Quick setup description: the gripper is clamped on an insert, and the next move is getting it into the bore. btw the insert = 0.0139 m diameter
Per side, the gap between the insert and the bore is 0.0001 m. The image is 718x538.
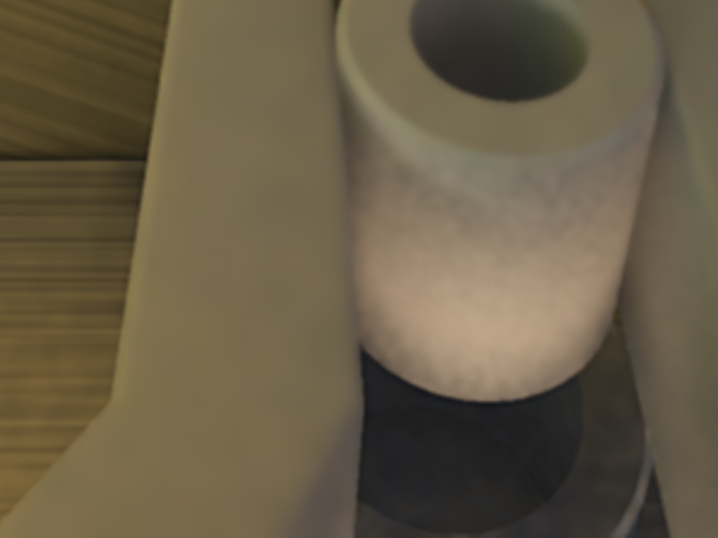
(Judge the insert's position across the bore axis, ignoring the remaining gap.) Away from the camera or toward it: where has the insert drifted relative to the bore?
Away from it
